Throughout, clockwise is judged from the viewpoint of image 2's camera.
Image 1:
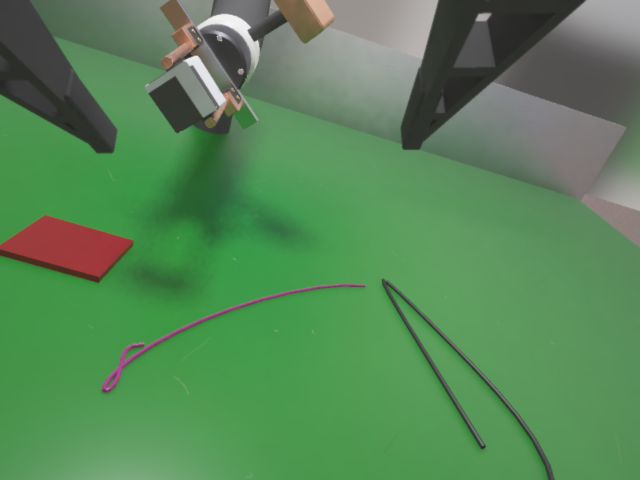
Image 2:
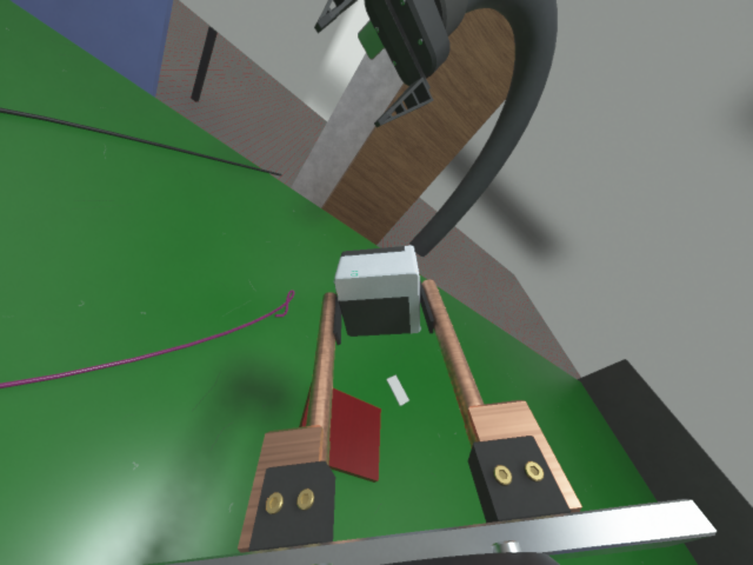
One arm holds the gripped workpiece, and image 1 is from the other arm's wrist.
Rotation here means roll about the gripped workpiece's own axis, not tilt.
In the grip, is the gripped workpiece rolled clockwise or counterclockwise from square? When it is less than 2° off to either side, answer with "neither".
neither

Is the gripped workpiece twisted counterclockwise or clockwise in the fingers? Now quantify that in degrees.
0°

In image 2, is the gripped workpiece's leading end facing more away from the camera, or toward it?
away

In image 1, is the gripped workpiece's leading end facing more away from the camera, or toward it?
toward
